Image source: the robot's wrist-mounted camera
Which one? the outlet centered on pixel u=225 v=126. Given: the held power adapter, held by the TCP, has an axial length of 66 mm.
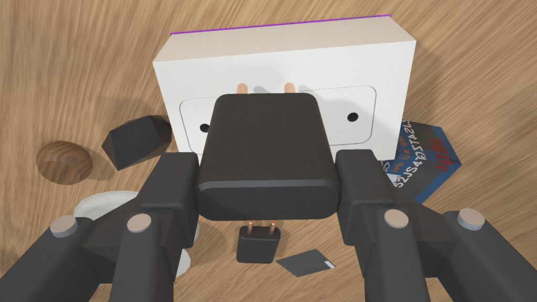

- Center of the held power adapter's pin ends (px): [265, 87]
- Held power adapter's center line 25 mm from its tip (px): [266, 119]
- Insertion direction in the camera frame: [-0.01, -0.59, 0.80]
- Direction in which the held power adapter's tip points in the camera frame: [-0.01, -0.59, 0.80]
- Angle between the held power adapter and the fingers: 0 degrees
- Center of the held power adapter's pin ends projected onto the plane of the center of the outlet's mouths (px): [265, 79]
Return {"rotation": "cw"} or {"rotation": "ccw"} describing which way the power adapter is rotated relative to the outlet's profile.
{"rotation": "cw"}
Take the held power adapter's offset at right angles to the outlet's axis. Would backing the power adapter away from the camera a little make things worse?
No
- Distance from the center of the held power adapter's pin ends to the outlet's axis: 29.9 mm
